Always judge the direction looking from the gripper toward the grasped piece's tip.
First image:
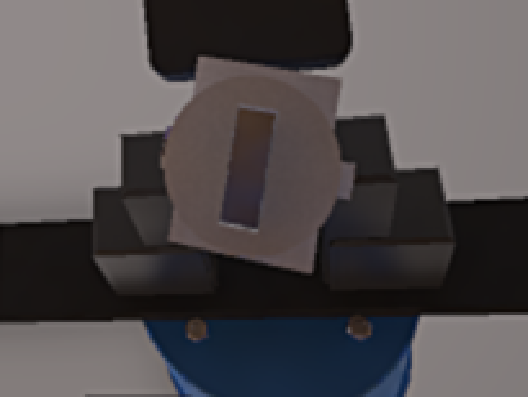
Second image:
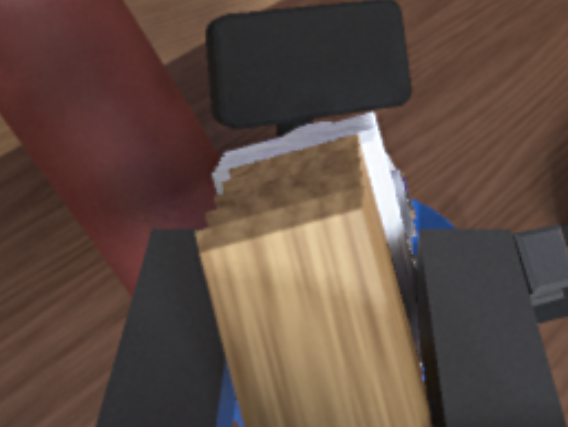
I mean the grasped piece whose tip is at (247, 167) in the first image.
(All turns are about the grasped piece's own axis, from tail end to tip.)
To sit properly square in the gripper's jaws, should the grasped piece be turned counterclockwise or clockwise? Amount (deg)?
Clockwise, 15.2°

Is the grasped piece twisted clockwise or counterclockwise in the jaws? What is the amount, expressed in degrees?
Counterclockwise, 15.2°
